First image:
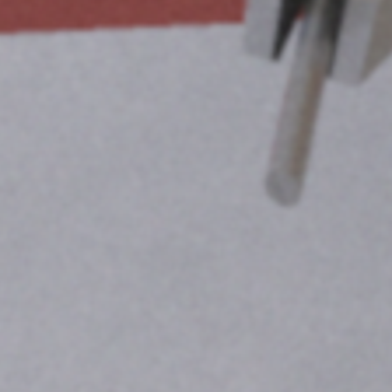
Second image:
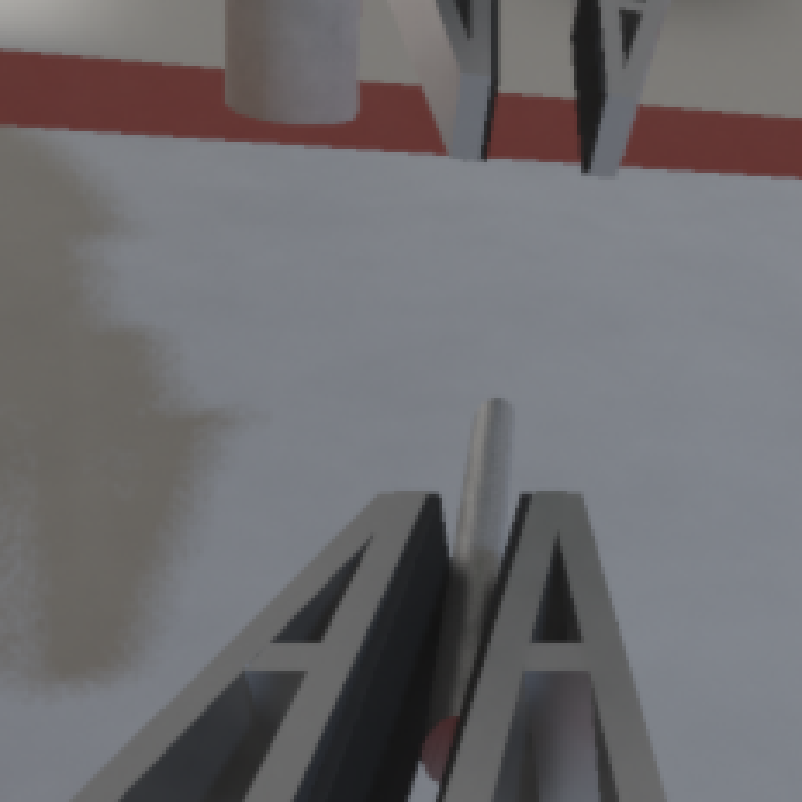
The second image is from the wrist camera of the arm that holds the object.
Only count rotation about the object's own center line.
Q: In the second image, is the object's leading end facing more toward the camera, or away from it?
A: away

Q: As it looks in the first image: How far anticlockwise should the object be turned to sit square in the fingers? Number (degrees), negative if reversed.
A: -21.4

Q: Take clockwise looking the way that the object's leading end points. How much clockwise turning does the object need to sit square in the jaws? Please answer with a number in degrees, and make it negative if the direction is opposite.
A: -21.4
